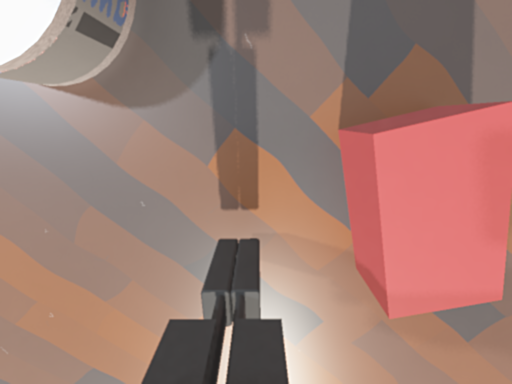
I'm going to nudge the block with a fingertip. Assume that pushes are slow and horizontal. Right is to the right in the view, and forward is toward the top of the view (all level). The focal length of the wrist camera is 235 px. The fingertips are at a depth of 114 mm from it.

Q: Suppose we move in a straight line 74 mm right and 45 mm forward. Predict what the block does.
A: It slides, and turns clockwise by about 40° (seen from above).

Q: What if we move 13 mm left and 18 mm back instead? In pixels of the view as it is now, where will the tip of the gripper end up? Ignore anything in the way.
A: (214, 283)

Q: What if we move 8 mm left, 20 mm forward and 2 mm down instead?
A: (222, 213)

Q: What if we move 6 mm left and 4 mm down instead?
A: (227, 247)
